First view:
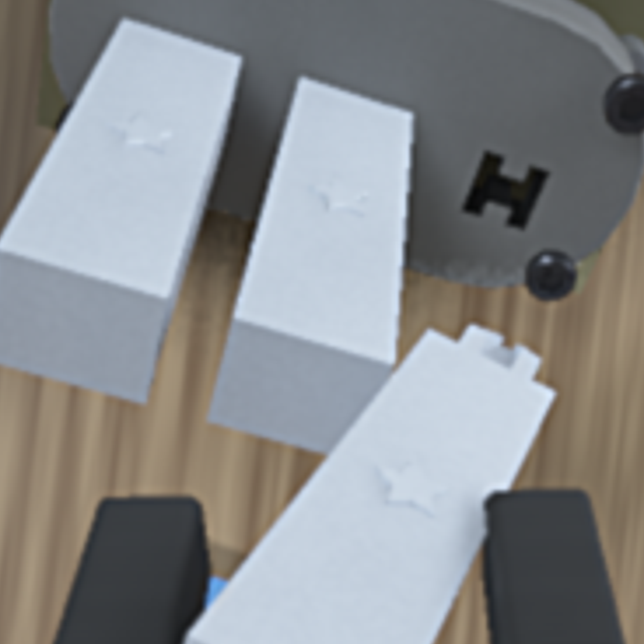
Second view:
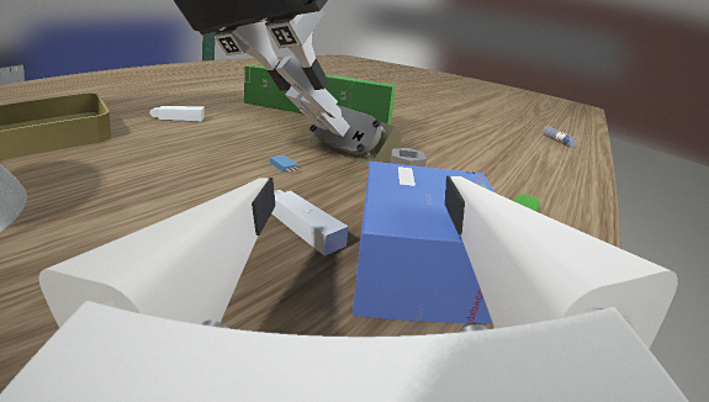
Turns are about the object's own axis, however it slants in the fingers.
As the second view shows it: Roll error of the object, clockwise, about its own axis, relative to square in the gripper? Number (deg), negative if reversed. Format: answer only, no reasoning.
20

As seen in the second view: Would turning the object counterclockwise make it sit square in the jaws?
Yes

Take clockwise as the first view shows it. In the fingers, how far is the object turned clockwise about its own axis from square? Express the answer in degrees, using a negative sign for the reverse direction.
20

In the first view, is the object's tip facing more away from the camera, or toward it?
Away
